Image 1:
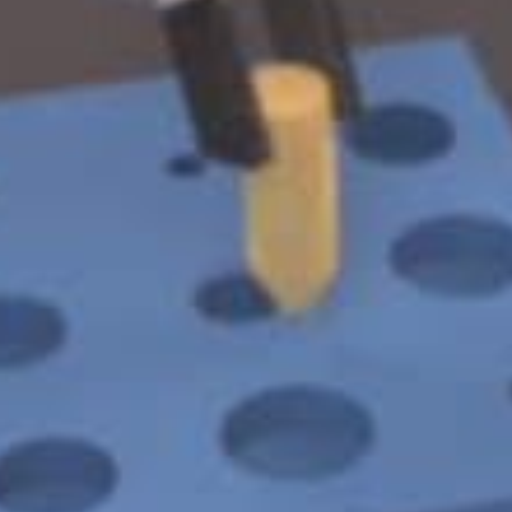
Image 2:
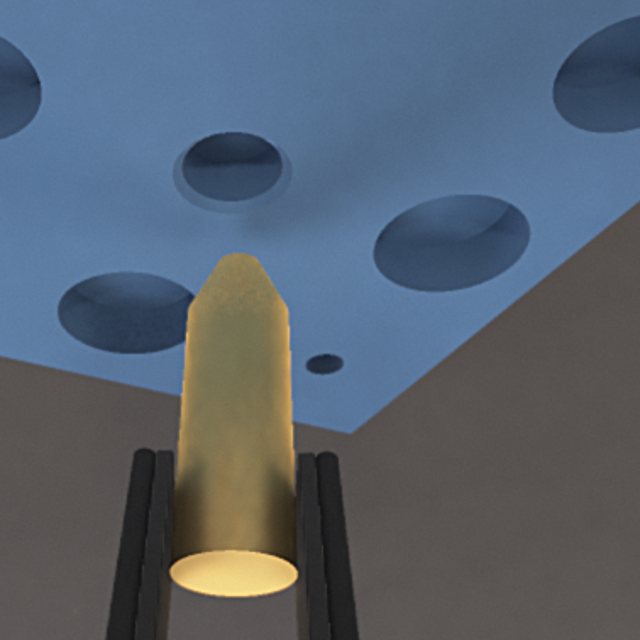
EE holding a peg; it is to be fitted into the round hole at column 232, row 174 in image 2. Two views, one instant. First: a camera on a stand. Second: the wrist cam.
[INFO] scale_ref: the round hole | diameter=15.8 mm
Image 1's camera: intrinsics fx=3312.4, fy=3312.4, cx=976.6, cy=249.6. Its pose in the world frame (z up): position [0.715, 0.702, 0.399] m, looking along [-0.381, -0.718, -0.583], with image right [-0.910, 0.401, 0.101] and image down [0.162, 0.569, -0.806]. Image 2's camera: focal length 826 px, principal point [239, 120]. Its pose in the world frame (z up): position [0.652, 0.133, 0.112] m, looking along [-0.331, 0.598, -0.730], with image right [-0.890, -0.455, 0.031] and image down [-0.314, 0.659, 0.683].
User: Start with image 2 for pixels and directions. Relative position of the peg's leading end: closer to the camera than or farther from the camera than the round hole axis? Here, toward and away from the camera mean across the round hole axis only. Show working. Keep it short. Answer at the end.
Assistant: Image 2: tip at [239, 266], round hole at [232, 174]
Image 1: tip at [297, 300], round hole at [238, 292]
Let g be the gap along the axis, d the offset away from image 2's camera, and s the offset to the right in image 2
s ≈ 0.5 mm
In image 2 it looks 14.8 mm out along the axis: 0.73 g + 0.68 d = 14.8
In image 1 it looks -1.7 mm out along the axis: 0.8 g - 0.46 d + 0.39 s = -1.7
Solving: g = 6.3 mm, d = 15.0 mm
=> Farther
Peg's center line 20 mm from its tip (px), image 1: [291, 212]
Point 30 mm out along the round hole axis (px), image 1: [234, 158]
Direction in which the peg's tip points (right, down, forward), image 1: [-0.07, 0.79, 0.61]
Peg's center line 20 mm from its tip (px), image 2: [237, 378]
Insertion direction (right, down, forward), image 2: [-0.03, -0.68, 0.73]
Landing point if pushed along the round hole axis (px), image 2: [238, 236]
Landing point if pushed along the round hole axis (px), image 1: [297, 327]
